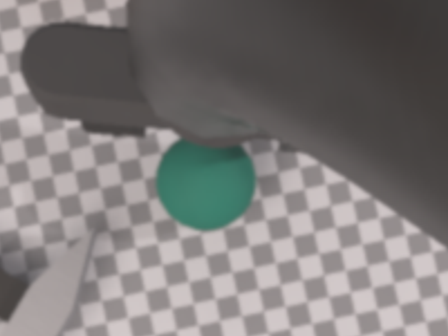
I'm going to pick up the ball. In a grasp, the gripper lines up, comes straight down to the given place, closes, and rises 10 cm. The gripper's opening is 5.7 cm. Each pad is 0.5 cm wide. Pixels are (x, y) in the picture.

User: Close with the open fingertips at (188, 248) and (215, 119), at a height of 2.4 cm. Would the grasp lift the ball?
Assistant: Yes.
